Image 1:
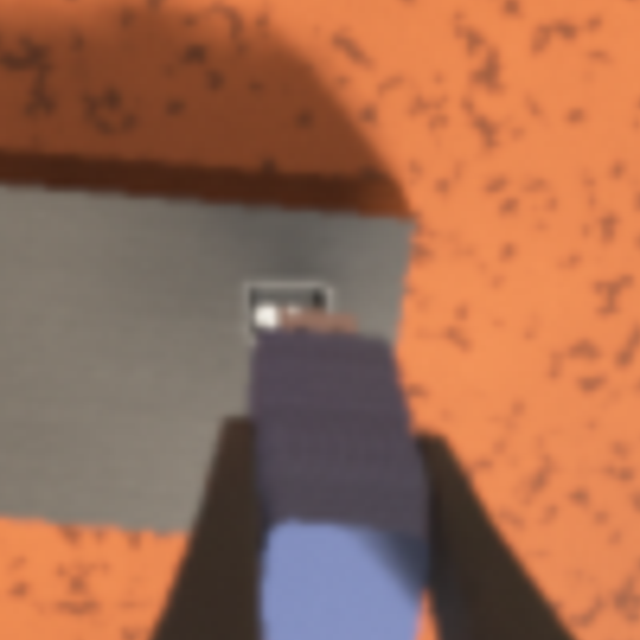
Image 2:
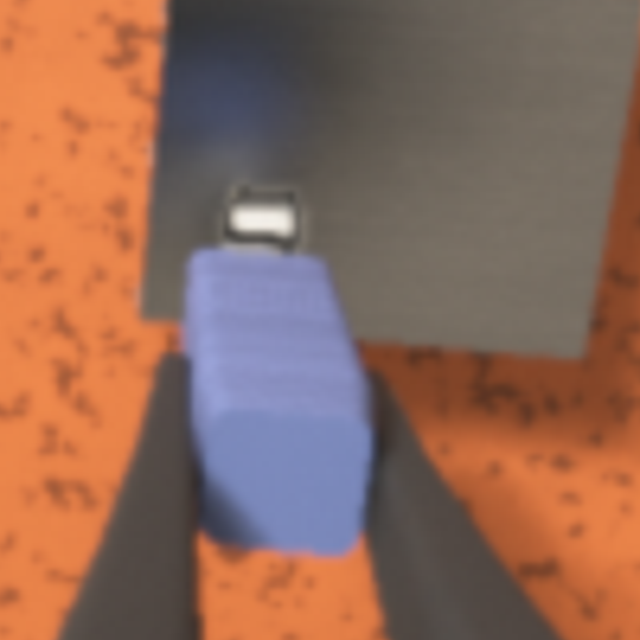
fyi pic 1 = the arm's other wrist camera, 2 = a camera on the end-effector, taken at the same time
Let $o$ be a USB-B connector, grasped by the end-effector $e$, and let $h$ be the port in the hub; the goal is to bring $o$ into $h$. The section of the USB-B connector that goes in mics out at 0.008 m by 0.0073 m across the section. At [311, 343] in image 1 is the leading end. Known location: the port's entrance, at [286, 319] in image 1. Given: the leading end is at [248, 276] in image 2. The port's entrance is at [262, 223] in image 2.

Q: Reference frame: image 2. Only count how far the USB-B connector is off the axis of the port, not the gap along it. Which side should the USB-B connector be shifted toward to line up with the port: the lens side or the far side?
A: the lens side
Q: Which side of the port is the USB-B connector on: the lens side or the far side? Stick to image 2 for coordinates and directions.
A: the far side
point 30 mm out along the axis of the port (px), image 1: [296, 437]
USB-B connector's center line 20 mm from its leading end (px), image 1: [322, 426]
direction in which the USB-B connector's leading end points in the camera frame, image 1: [0.06, -0.37, 0.93]
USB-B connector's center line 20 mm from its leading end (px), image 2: [260, 344]
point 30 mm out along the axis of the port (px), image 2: [283, 313]
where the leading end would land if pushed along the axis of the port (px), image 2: [242, 242]
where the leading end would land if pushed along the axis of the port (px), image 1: [306, 301]
